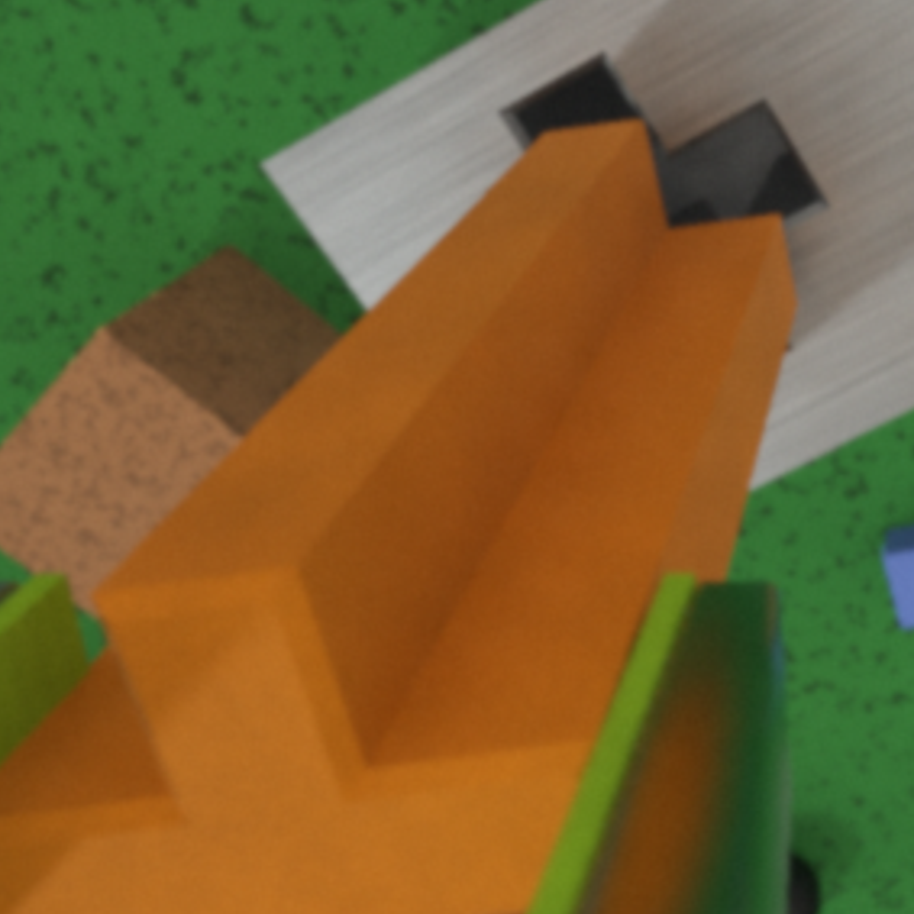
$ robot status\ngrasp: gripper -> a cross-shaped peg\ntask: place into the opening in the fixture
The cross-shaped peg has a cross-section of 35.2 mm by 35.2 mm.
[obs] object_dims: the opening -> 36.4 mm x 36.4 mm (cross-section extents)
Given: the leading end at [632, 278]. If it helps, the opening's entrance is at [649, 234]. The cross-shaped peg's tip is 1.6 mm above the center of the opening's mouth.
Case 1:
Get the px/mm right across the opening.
9.1

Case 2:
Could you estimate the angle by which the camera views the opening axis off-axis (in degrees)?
21

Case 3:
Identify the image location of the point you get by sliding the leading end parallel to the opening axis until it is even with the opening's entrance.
[635, 273]

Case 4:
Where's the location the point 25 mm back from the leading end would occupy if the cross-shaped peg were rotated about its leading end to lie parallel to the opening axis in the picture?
[576, 360]

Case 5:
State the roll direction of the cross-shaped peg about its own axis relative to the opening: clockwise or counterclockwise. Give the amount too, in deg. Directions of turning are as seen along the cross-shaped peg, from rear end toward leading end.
21 degrees clockwise

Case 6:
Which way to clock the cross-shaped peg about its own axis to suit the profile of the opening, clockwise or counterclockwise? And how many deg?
21 degrees counterclockwise

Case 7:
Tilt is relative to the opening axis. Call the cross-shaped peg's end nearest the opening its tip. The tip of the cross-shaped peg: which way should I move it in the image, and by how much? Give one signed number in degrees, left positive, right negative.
-2°

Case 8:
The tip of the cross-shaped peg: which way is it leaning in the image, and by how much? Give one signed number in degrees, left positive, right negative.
2°

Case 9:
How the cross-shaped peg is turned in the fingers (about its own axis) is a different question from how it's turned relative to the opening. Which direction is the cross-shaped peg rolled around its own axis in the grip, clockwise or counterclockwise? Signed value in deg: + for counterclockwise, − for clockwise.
8

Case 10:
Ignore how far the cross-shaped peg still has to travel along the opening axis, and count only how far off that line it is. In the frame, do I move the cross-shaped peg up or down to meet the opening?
up

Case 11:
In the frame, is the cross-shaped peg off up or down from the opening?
down
